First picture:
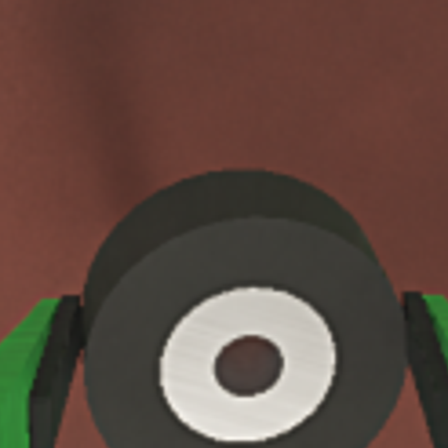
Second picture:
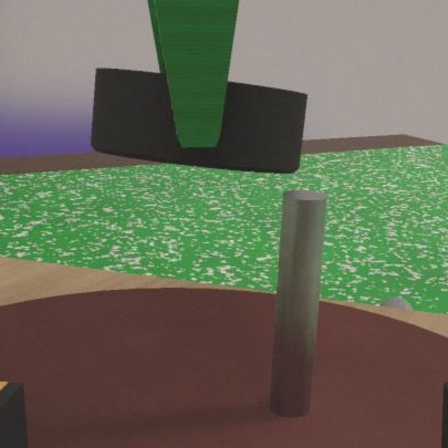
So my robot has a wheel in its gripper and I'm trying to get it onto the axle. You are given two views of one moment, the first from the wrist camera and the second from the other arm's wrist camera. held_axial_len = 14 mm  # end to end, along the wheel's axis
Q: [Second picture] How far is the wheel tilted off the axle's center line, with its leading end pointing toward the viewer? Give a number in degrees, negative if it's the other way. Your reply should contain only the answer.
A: +8
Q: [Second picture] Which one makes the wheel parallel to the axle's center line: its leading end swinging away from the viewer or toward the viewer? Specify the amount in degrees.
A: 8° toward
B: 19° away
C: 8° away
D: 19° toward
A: C
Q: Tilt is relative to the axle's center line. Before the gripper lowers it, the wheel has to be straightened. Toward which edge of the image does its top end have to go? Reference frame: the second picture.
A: Left
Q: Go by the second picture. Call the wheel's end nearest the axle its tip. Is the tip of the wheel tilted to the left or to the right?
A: The tip is tilted to the left.
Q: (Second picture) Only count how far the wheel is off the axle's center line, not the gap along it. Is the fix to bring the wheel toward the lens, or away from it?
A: Toward the lens, 10.3 mm.
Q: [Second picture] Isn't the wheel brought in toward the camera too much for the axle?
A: No
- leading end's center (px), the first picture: x=232, y=304
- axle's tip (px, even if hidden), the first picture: x=135, y=423
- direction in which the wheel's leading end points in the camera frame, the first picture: [-0.13, -0.31, 0.94]
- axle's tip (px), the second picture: x=305, y=195
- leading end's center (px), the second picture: x=195, y=160
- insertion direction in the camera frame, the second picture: [-0.07, 0.94, 0.33]
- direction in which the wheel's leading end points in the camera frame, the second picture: [-0.12, 0.97, 0.19]
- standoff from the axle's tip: 2.9 mm
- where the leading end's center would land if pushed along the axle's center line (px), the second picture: x=195, y=176
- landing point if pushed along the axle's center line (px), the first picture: x=232, y=294
